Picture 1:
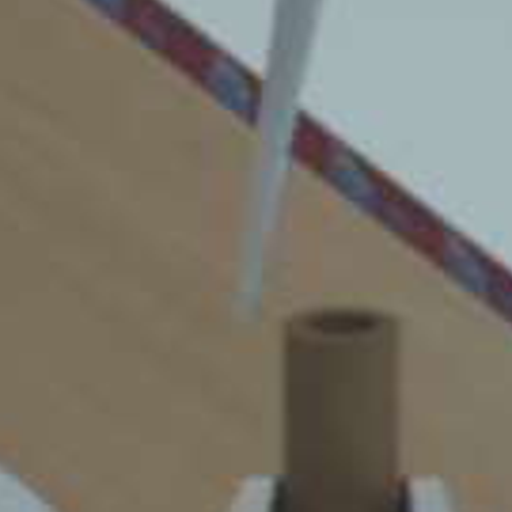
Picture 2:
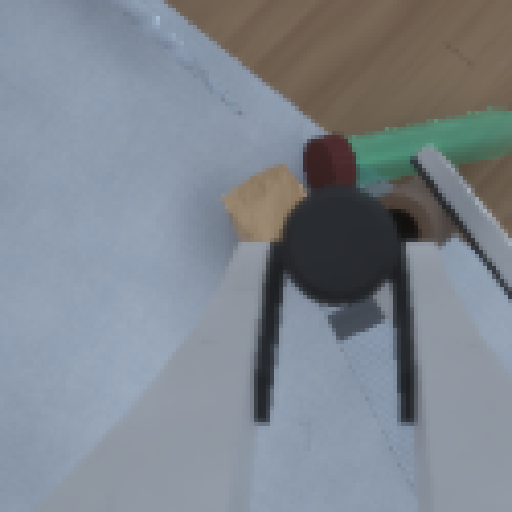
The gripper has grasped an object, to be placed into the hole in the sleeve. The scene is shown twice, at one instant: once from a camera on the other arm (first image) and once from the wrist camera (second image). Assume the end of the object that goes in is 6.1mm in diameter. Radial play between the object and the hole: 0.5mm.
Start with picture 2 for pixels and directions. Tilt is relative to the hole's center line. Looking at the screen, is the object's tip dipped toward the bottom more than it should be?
Yes

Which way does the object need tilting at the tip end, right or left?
Right

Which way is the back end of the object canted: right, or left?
It's canted right.

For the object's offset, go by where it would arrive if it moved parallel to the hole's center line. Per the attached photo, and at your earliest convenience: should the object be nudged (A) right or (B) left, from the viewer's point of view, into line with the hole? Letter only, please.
A

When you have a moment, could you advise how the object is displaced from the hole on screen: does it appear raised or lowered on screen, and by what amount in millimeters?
Lowered, 4.9 mm
